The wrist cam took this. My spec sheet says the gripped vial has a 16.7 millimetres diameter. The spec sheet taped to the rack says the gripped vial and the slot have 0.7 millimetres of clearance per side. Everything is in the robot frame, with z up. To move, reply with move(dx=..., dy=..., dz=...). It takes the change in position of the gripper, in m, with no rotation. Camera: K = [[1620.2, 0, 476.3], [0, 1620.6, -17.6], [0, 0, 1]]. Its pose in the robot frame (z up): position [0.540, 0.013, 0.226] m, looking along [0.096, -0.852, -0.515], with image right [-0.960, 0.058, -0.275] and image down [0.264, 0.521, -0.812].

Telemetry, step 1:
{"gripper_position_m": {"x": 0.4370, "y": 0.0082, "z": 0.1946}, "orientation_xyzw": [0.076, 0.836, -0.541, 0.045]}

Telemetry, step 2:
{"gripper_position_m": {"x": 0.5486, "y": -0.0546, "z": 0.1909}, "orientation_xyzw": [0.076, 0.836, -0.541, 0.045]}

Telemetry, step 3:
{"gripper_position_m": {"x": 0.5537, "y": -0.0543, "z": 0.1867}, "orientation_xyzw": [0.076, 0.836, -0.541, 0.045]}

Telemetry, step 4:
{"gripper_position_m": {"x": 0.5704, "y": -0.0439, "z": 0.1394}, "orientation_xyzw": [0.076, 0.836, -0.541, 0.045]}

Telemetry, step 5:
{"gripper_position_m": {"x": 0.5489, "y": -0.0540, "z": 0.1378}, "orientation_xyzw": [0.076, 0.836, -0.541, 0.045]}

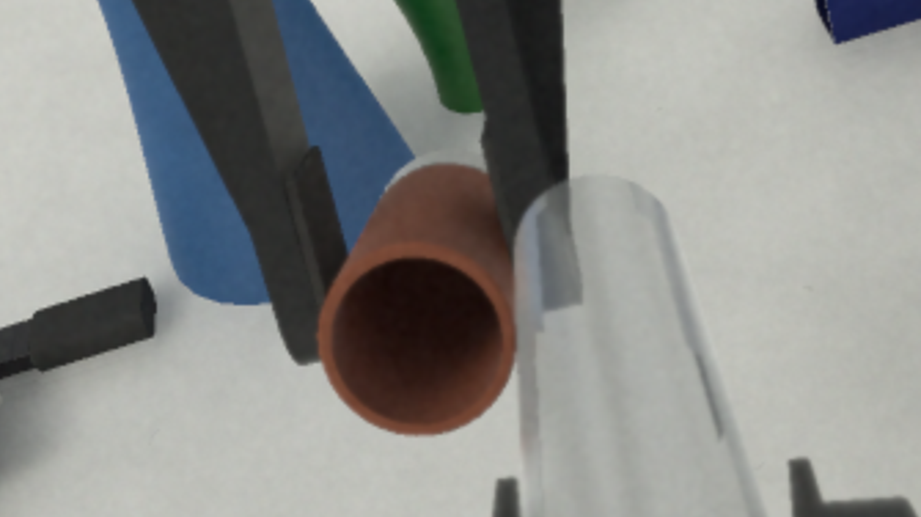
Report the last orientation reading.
[0.076, 0.836, -0.541, 0.045]
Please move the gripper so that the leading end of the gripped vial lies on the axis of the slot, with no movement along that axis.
move(dx=0.0210, dy=0.0024, dz=-0.0048)
